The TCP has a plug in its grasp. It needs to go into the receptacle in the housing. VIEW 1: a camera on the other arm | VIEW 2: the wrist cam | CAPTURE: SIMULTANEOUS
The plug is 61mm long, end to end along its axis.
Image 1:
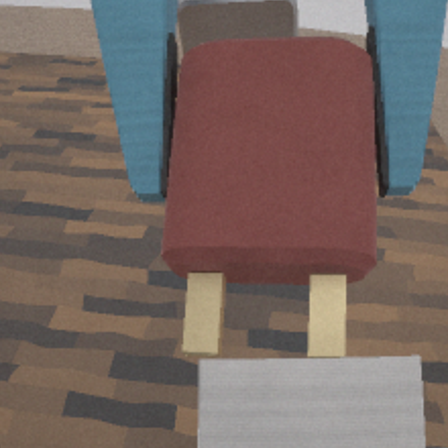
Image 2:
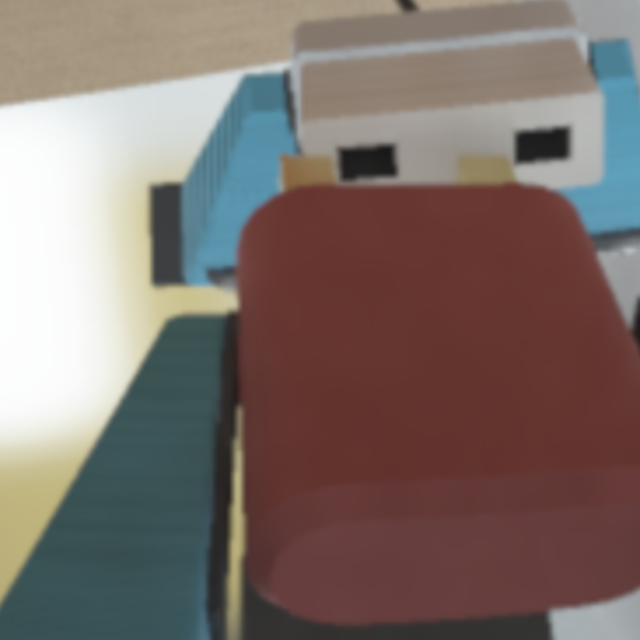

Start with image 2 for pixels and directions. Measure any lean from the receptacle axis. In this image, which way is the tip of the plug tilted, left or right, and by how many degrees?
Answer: Left, 3 degrees
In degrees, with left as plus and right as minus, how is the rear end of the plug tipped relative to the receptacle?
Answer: -3°
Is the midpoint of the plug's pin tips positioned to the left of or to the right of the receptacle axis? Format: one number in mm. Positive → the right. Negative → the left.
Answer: -7.8
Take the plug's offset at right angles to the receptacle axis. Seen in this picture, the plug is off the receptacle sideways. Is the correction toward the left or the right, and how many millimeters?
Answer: Toward the right, 7.8 mm
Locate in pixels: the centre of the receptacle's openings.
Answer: (455, 154)
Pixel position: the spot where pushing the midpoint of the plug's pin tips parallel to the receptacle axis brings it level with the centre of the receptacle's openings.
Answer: (393, 162)
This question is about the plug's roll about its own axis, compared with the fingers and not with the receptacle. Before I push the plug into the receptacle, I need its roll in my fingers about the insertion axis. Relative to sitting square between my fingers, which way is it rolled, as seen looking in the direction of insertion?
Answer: Clockwise
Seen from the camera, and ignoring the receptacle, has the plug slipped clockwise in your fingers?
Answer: Yes
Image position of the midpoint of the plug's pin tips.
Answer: (393, 166)
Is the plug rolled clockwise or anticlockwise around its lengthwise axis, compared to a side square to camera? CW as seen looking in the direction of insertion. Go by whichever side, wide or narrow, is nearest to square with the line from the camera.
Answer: Clockwise
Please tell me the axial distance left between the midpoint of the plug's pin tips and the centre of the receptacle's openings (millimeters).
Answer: 1.1 mm
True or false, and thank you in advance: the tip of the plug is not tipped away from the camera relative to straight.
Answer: True
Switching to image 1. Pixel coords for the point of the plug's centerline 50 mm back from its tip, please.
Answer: (274, 104)
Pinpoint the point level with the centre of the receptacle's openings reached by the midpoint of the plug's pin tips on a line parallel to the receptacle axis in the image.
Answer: (263, 365)
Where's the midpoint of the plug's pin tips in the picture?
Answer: (263, 359)
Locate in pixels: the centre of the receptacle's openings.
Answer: (307, 365)
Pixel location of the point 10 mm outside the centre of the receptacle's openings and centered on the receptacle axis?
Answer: (306, 310)
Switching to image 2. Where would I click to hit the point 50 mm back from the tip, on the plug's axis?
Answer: (462, 473)
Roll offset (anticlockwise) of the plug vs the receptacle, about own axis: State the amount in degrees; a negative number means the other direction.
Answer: -9
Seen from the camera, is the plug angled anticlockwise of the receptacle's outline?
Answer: No
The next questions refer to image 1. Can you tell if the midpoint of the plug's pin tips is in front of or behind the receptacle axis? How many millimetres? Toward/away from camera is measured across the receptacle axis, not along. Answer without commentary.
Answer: In front, 0.9 mm
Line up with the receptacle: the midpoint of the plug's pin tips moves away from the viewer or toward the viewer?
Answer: Away
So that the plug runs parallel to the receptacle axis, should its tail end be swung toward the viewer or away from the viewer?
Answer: Away
